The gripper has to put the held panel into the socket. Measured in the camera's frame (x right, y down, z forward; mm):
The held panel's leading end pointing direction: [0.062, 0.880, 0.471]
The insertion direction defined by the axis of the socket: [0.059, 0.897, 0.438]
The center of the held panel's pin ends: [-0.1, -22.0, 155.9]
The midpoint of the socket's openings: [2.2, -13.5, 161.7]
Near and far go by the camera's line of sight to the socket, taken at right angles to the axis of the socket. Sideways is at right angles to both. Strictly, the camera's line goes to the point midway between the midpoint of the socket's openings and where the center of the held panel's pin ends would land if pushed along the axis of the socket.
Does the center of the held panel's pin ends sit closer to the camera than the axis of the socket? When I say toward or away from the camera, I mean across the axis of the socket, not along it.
yes

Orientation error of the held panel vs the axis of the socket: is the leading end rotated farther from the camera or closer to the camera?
farther

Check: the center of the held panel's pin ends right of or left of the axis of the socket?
left
